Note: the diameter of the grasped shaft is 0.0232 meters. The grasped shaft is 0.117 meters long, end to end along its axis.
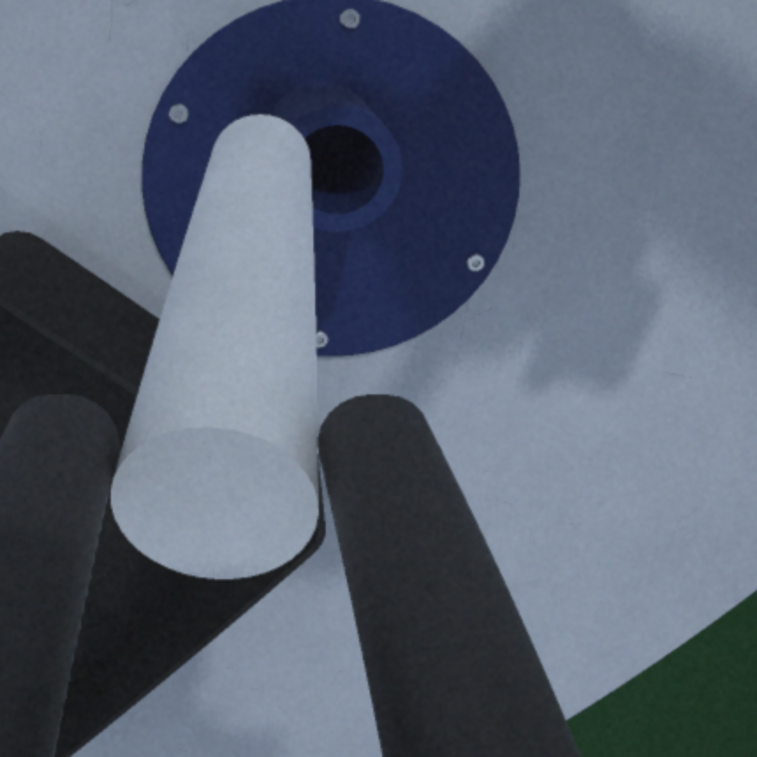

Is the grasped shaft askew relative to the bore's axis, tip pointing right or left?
right

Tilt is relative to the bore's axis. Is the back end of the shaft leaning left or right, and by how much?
Left, 2.7°

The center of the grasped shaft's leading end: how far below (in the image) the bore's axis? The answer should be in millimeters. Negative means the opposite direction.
-5.0

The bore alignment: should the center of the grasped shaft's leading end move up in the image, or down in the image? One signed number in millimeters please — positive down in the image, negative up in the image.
5.0

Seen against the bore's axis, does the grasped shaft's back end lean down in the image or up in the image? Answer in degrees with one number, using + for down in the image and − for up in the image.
5.7

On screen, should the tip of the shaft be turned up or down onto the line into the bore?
down
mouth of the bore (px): (337, 170)
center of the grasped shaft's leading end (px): (261, 161)
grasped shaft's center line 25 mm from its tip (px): (255, 199)
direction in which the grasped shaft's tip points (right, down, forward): [0.09, -0.64, 0.76]

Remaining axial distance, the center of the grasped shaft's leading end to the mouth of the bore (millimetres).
Unclear from nearly end-on: about 0 to 17 mm. A side view would settle it.
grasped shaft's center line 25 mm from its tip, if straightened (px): (261, 188)
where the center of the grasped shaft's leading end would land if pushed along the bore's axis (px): (260, 148)
